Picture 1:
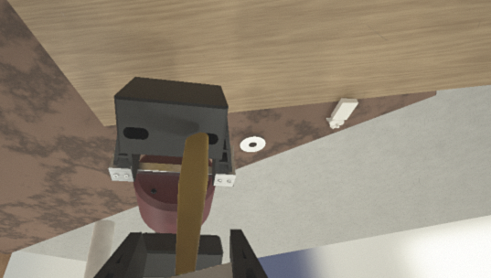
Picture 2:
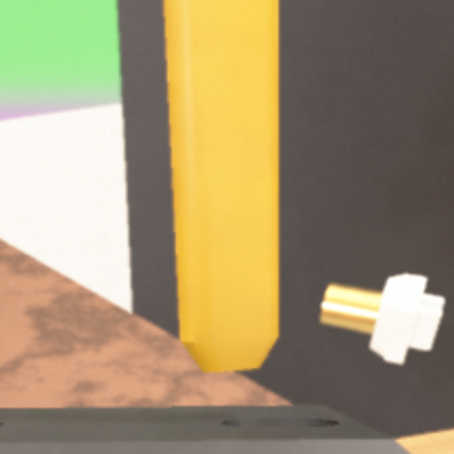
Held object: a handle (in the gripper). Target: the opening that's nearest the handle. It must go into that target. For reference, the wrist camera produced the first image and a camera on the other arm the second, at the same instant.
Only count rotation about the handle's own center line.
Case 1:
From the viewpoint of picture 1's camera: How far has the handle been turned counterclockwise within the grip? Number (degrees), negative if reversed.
19
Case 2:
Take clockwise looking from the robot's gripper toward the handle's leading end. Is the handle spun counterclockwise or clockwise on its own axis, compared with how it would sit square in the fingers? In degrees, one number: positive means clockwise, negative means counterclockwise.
-19
